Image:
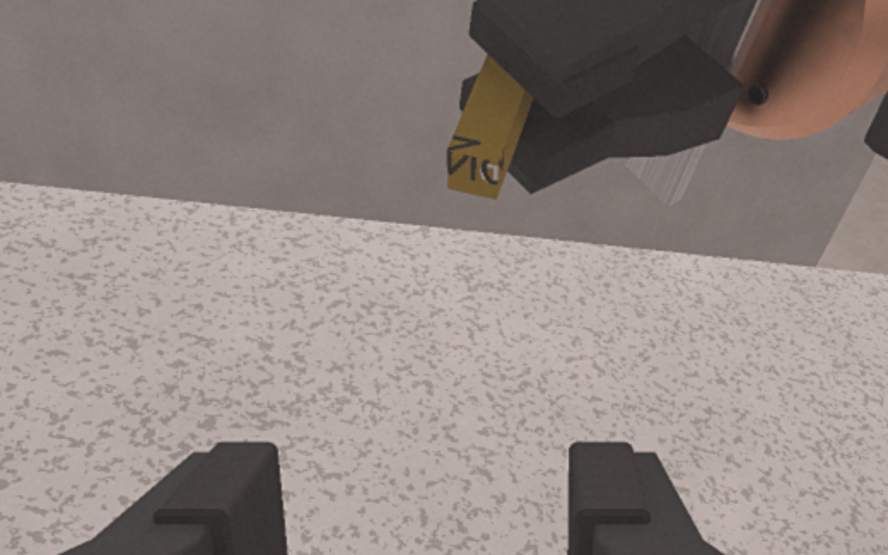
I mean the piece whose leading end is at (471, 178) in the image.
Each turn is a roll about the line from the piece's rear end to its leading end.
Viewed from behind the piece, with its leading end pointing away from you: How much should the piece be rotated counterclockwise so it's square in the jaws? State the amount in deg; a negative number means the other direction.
6
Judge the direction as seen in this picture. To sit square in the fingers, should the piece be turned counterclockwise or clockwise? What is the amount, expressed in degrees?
clockwise, 6°
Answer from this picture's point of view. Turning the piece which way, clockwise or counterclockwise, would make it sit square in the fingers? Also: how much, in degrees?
clockwise, 6°
